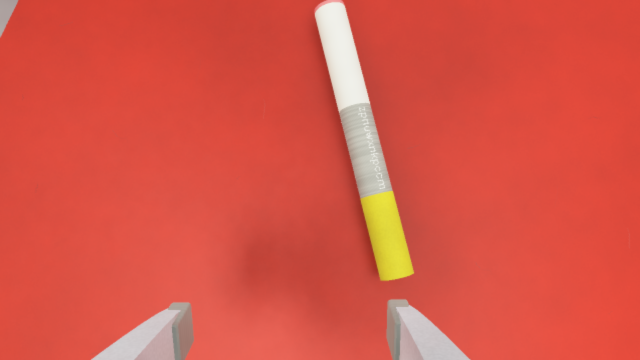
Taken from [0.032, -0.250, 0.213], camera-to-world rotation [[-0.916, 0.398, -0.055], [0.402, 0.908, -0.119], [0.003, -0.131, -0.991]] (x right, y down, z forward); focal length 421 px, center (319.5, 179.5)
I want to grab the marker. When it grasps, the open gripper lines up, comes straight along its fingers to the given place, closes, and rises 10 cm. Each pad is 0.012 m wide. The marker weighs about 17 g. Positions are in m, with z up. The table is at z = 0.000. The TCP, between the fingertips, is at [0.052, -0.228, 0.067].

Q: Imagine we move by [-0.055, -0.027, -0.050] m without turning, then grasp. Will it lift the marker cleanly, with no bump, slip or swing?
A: No.

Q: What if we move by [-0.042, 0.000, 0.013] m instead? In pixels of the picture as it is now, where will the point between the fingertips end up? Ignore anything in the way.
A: [411, 272]

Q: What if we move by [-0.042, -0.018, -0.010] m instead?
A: [377, 221]

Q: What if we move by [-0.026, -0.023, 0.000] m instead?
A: [332, 225]

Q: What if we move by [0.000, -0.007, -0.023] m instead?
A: [287, 292]

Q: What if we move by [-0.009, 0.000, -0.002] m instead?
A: [314, 308]

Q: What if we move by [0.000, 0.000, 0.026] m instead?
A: [283, 339]

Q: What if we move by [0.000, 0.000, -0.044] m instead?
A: [296, 300]
